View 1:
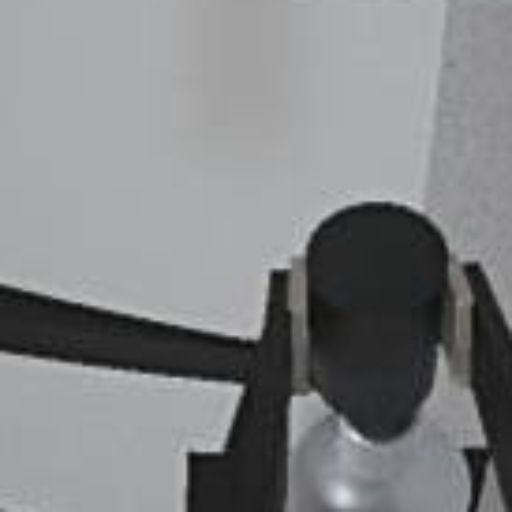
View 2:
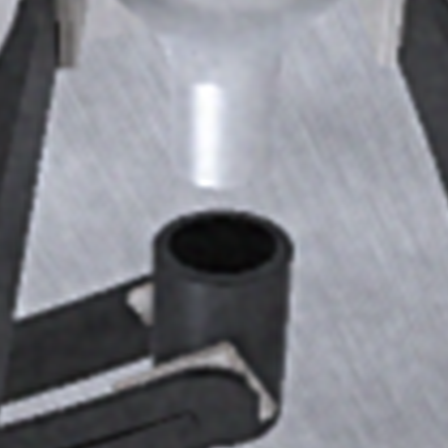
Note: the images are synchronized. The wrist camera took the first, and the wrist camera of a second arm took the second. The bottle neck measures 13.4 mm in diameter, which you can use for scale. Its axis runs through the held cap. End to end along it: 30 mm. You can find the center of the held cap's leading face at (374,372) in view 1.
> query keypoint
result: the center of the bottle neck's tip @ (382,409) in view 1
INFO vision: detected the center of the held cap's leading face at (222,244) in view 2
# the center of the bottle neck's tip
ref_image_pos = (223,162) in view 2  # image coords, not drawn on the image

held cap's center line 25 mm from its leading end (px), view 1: (376,277)
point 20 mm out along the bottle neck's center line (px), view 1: (387,345)
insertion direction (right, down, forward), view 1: [0.03, 0.77, 0.64]
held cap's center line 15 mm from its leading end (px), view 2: (219,331)
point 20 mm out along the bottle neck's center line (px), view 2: (220,284)
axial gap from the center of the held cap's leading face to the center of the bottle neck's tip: 12.0 mm
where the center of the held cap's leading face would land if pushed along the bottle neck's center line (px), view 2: (224,168)
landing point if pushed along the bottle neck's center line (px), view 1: (372,408)
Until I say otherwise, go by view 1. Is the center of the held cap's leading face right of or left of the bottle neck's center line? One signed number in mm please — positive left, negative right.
1.5
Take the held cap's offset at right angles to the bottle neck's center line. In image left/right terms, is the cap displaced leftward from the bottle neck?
Yes
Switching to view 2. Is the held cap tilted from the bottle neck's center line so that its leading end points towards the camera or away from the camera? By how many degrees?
away, 1 deg
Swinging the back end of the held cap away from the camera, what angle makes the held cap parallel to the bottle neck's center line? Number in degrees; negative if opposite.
1
